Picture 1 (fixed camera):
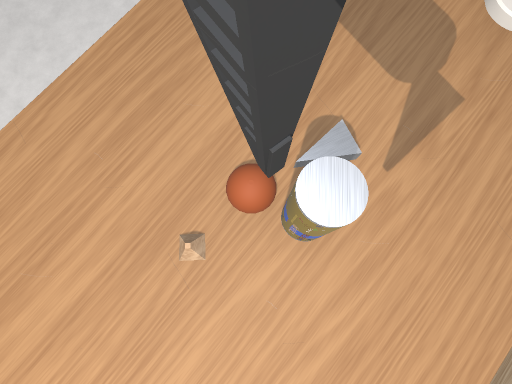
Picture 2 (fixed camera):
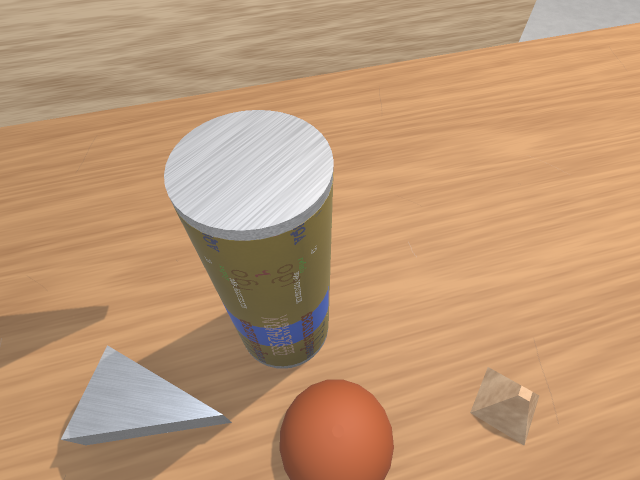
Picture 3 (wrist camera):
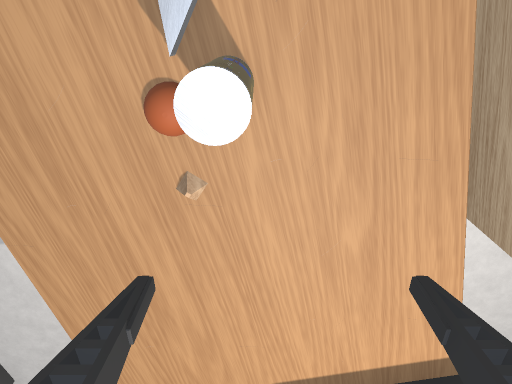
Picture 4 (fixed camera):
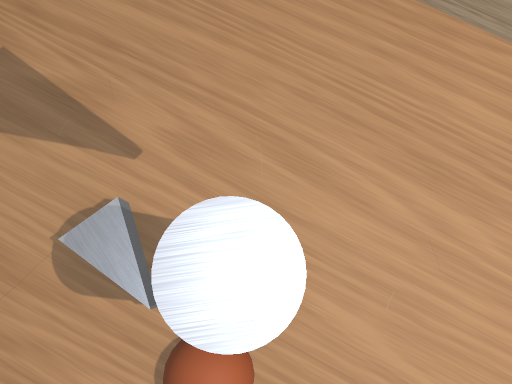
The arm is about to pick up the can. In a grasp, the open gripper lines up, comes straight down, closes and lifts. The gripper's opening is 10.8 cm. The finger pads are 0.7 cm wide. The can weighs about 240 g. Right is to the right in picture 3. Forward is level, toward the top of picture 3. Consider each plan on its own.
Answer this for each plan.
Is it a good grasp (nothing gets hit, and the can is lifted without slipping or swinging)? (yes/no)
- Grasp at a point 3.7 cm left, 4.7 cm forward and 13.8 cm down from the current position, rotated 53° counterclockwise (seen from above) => yes
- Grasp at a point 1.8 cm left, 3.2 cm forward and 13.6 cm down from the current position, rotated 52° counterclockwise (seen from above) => no
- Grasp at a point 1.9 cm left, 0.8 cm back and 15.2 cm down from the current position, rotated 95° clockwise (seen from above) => no
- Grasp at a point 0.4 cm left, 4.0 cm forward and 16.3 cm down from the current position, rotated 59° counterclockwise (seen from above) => no
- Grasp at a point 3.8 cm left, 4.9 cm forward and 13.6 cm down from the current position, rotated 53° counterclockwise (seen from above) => yes
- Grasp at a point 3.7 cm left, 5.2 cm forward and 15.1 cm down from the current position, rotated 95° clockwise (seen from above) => yes
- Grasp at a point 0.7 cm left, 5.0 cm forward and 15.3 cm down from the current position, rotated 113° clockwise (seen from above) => no
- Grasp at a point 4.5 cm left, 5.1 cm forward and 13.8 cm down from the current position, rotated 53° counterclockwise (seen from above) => yes
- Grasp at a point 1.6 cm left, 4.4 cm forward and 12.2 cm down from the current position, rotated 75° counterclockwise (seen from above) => no
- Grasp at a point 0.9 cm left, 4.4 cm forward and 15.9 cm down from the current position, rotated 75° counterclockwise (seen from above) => no
